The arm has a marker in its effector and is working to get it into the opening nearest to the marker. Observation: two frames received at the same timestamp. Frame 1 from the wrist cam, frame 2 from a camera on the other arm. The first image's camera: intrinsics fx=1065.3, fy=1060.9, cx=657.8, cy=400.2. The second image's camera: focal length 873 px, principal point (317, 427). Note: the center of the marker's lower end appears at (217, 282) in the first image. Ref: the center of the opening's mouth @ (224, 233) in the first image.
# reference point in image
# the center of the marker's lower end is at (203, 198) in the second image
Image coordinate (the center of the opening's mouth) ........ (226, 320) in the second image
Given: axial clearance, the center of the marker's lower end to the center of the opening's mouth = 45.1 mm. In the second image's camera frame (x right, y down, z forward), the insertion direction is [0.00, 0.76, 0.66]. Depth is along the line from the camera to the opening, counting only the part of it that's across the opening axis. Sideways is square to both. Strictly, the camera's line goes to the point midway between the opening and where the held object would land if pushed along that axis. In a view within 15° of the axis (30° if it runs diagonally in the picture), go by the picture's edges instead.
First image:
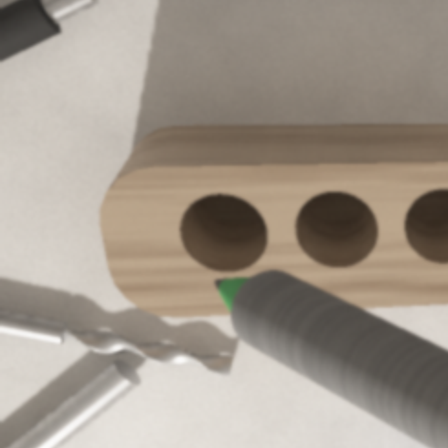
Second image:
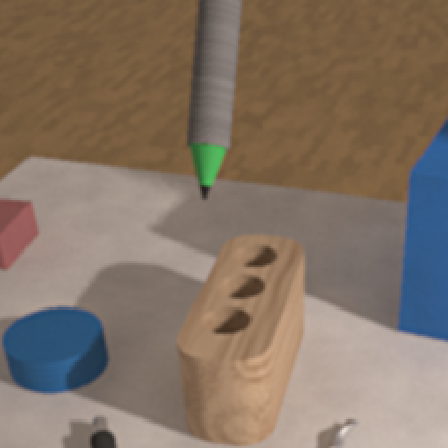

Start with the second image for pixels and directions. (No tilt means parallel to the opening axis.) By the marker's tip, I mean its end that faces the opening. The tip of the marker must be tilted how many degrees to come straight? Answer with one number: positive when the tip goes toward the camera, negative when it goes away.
-32°
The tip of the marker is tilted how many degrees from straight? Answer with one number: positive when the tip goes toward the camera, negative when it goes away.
+32°
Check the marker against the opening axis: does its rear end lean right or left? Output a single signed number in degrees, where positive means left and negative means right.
-10
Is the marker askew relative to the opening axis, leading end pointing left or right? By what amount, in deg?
Left, 10°
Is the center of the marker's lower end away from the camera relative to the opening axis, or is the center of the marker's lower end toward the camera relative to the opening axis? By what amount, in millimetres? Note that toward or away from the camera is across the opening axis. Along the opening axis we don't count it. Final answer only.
Away, 4 mm
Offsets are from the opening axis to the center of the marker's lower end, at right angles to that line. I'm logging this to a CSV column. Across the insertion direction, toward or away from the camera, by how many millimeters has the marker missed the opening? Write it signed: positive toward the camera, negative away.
-4
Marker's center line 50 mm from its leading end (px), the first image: (391, 373)
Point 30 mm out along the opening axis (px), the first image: (211, 282)
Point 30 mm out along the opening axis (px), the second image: (221, 245)
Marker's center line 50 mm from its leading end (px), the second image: (217, 39)
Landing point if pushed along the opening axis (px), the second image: (214, 314)
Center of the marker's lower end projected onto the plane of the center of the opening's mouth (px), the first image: (236, 208)
